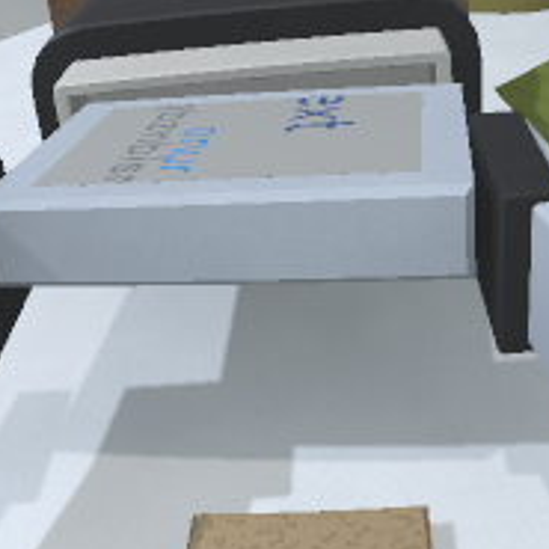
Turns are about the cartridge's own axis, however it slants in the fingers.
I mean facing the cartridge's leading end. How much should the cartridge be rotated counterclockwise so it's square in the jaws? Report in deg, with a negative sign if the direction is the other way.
0
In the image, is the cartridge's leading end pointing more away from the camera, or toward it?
Away
